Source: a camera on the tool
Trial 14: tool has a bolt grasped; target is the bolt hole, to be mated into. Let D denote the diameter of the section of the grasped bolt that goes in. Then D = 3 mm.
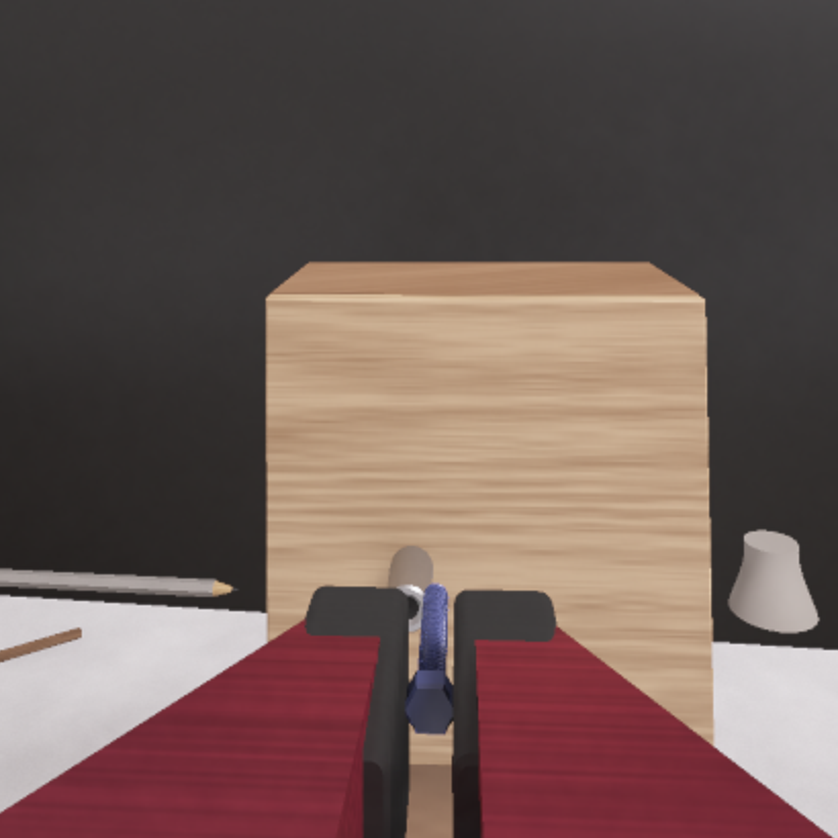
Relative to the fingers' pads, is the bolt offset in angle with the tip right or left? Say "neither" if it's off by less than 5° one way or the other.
neither
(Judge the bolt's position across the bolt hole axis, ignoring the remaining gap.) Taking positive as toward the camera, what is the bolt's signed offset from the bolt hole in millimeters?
+21.9 mm
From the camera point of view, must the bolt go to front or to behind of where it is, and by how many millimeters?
To behind, 21.9 mm
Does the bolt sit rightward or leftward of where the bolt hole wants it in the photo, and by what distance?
Rightward, 3.7 mm
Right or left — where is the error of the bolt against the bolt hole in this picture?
Right
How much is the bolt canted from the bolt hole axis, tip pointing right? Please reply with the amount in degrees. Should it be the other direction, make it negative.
0.0
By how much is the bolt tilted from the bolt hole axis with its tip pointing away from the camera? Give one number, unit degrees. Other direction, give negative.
0.2
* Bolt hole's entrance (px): [407, 610]
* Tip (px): [435, 595]
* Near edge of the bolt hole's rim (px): [408, 598]
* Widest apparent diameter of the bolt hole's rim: 24 px
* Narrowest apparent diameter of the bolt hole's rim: 23 px
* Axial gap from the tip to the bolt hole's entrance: 37.6 mm
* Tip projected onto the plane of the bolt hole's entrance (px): [442, 475]
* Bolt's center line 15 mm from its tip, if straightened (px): [432, 670]
